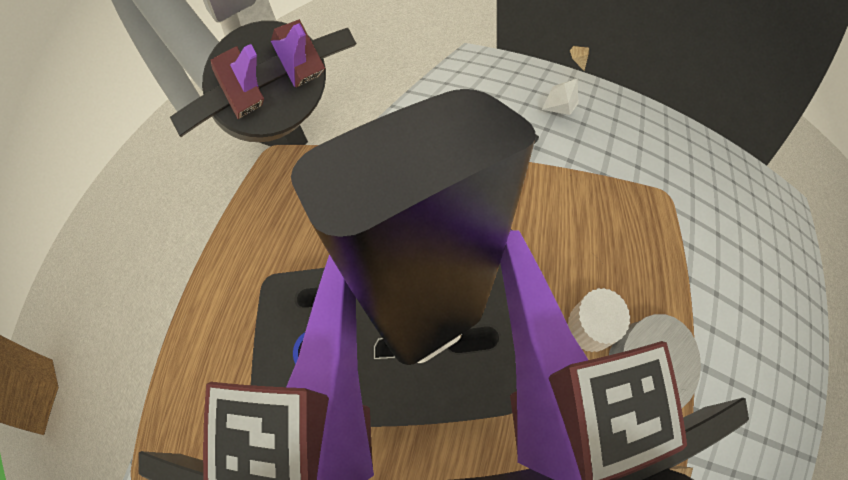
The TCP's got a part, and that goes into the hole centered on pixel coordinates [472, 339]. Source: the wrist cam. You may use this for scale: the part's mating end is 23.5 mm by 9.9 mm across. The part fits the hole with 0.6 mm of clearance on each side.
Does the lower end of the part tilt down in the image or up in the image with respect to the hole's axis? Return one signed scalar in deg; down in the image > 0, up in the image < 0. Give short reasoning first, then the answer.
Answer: Lower end at (434, 341)
50 mm back along its center line: (429, 290)
If it were straight, that would be at (418, 295)
The difference has a component of 4.6 px up in the image
At about 3.76 px/mm, that's 4.6 / 3.76 = 1.2 mm
Its top leans asin(1.2 / 50) = 1° that way, so its lower end points down in the image
So: 1

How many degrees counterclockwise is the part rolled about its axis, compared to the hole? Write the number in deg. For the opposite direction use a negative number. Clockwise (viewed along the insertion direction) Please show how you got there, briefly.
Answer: Across its lower end, its midline runs from (410, 356) to (457, 326)
Matched to the hole, that would run from (406, 344) to (462, 339)
So it's rolled about 29° counterclockwise
So: 29

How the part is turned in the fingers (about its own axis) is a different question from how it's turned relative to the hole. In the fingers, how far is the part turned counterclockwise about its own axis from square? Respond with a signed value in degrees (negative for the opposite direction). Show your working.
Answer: Across its lower end, its midline runs from (410, 356) to (457, 326)
Square in the fingers, that would run from (406, 344) to (462, 339)
So it's rolled about 29° counterclockwise
So: 29

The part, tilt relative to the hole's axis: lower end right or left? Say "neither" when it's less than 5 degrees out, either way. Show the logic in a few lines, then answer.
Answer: Lower end at (434, 341)
50 mm back along its center line: (429, 290)
If it were straight, that would be at (418, 295)
The difference has a component of 11.6 px right
At about 4.05 px/mm, that's 11.6 / 4.05 = 2.9 mm
Its top leans asin(2.9 / 50) = 3° that way, so its lower end points left
So: neither

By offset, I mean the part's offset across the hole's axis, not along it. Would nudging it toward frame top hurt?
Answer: No

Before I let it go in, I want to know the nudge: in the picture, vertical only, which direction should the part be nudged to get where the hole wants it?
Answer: Up

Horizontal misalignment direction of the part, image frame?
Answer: left

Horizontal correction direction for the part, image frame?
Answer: right

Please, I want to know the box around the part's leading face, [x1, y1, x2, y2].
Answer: [408, 322, 460, 362]

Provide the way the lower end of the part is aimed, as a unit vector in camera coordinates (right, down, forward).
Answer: [0.06, 0.51, 0.86]

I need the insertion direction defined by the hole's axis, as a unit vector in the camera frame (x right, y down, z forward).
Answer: [0.11, 0.48, 0.87]

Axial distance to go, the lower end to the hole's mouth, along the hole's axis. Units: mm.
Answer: Can't tell exactly when looking along the axis: about 16 to 31 mm. A look from the side would settle it.

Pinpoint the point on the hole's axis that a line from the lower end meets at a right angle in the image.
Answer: (474, 326)

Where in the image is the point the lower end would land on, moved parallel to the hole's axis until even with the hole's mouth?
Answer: (438, 352)
